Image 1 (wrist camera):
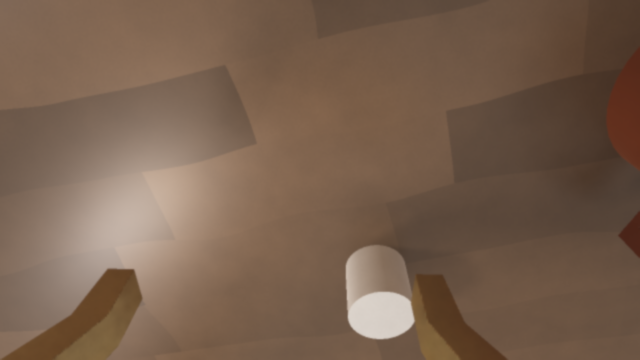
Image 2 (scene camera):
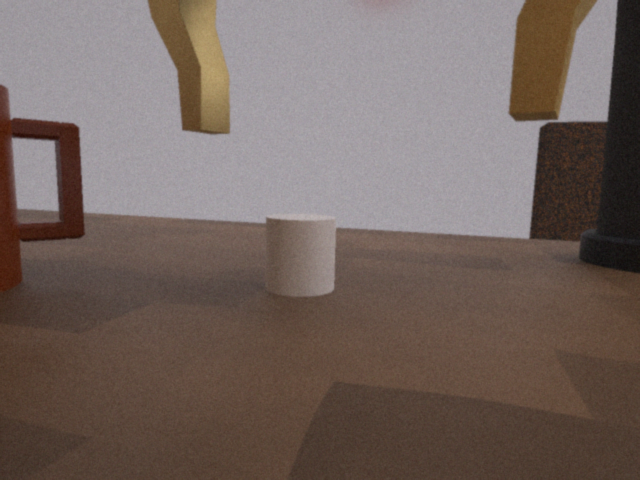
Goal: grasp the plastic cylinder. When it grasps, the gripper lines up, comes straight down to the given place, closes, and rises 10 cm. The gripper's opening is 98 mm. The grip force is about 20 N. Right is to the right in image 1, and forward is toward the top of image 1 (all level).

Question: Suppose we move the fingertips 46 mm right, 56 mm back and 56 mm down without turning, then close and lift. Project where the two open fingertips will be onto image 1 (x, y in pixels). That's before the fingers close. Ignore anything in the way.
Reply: (287, 286) and (469, 289)

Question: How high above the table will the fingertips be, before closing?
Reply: 11 mm

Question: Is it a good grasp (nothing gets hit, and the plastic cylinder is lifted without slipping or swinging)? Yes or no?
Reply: Yes
